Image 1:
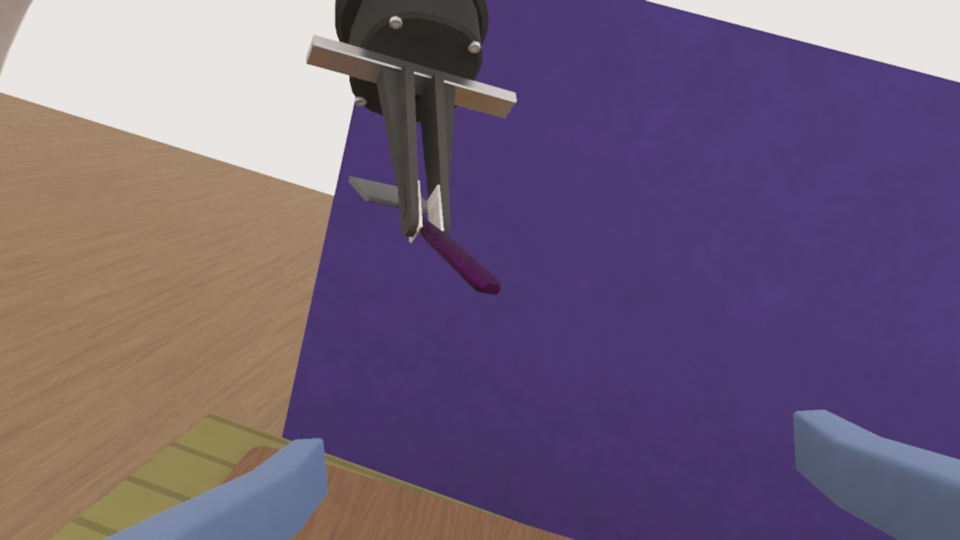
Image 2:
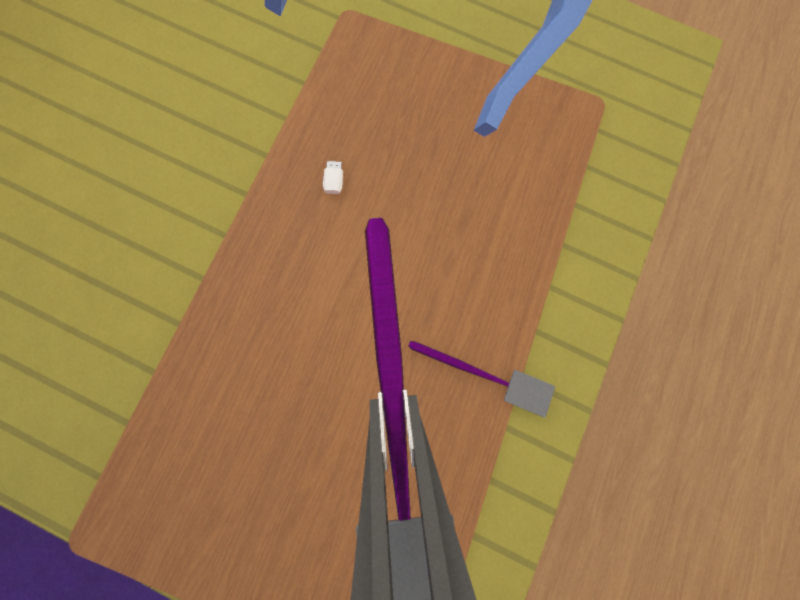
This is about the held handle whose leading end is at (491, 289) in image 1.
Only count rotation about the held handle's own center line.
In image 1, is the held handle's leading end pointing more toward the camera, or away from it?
Toward
